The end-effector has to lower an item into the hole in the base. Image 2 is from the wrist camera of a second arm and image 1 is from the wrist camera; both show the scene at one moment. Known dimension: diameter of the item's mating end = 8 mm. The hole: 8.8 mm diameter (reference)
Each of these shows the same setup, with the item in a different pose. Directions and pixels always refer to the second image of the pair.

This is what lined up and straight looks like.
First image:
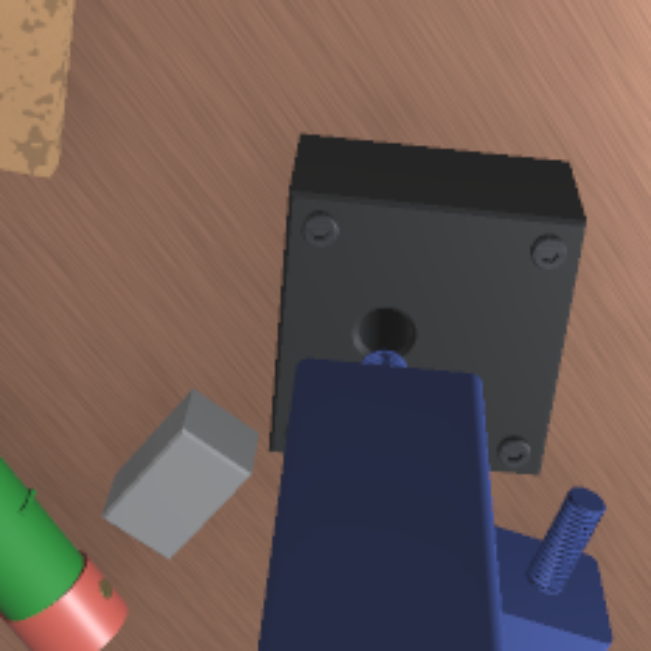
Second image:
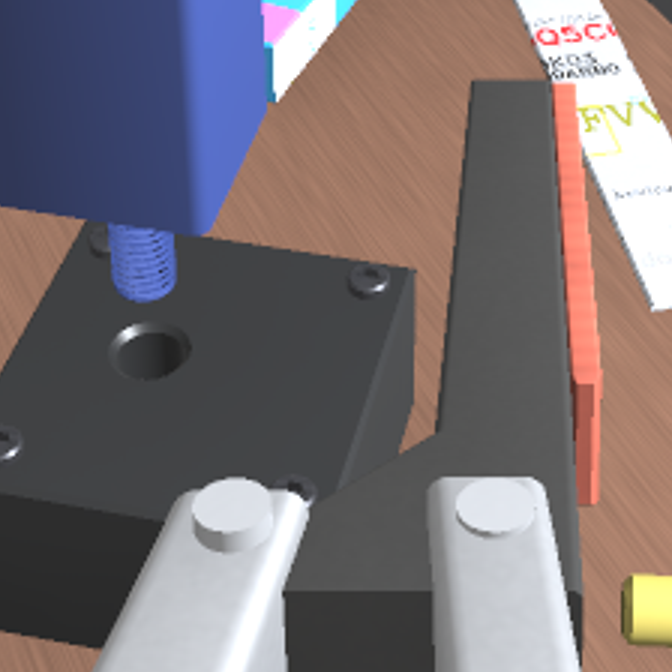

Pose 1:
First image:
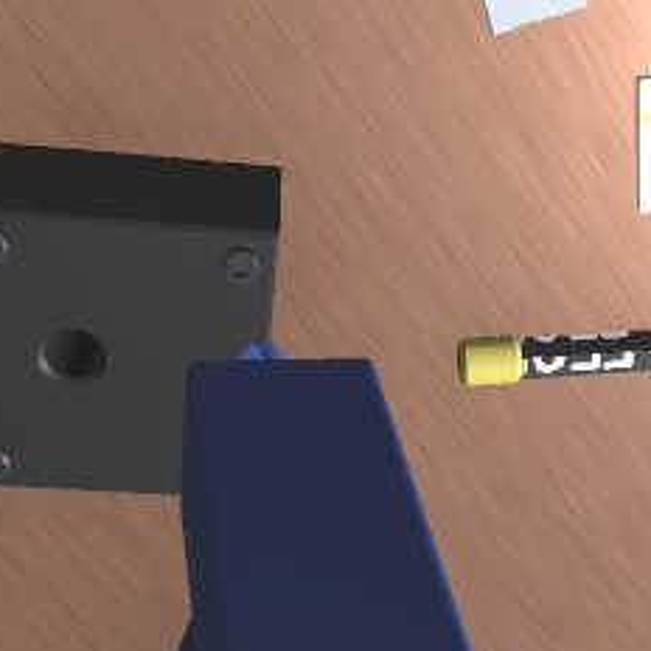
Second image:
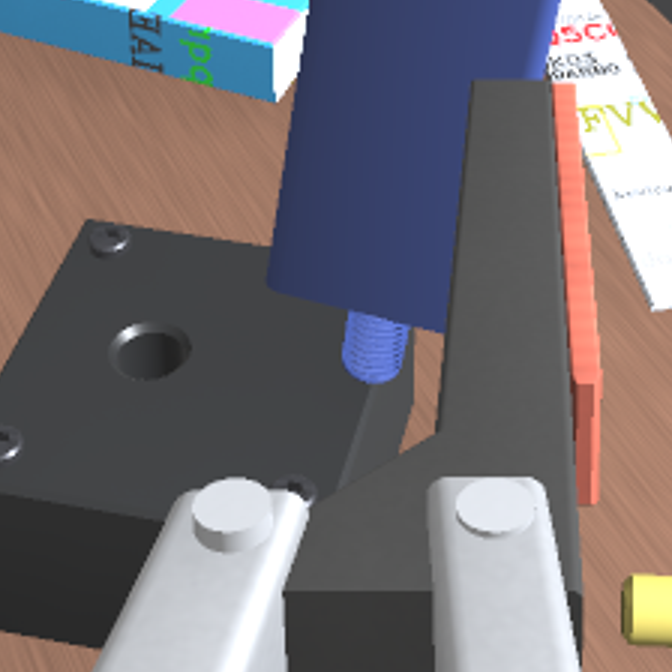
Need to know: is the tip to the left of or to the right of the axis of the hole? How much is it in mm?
28.3 mm right
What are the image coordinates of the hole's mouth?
[150, 350]
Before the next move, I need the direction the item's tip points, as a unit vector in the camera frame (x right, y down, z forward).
[-0.17, 0.83, 0.53]

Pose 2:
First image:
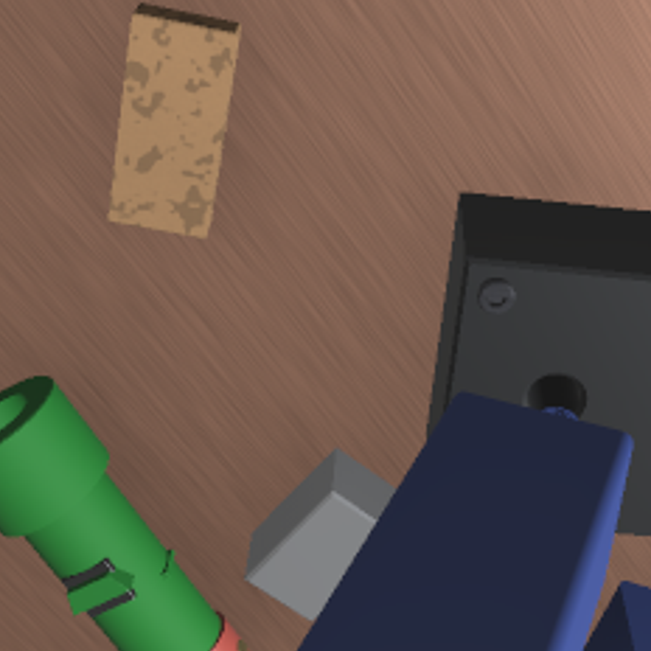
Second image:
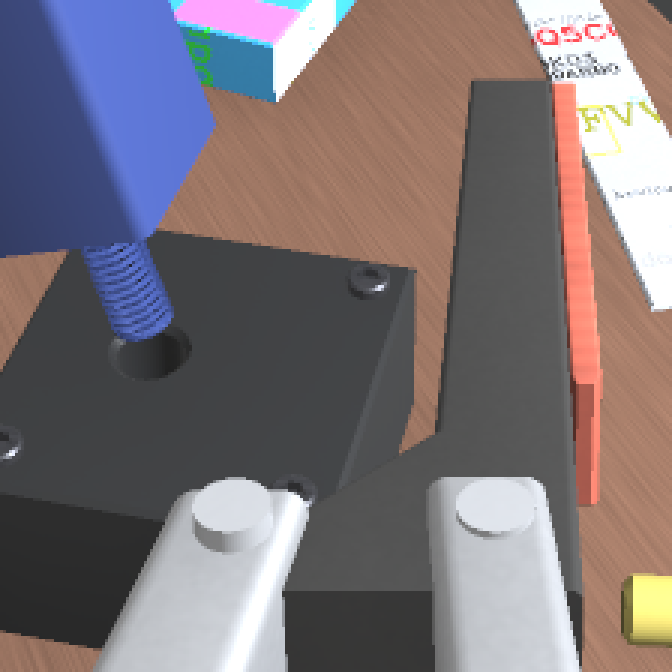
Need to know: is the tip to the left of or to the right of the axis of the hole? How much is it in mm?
0.4 mm left
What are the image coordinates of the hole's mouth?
[150, 350]
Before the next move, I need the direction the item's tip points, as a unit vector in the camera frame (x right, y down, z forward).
[0.26, 0.88, 0.39]

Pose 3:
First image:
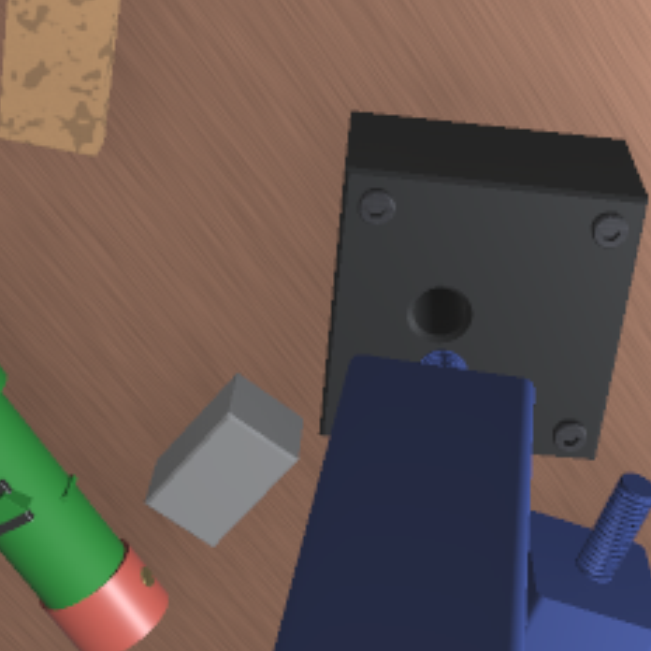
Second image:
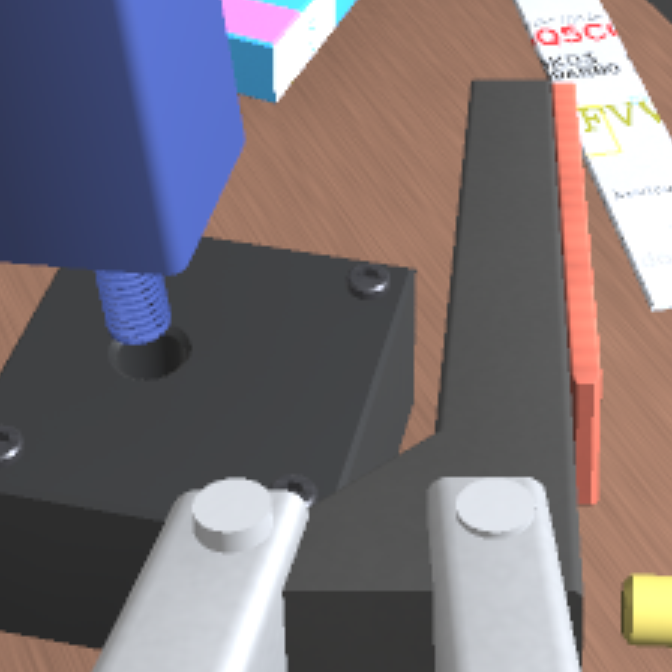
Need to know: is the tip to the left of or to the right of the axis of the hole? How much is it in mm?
1.0 mm left
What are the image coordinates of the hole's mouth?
[150, 350]
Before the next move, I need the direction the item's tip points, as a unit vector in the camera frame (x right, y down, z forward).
[0.07, 0.86, 0.51]
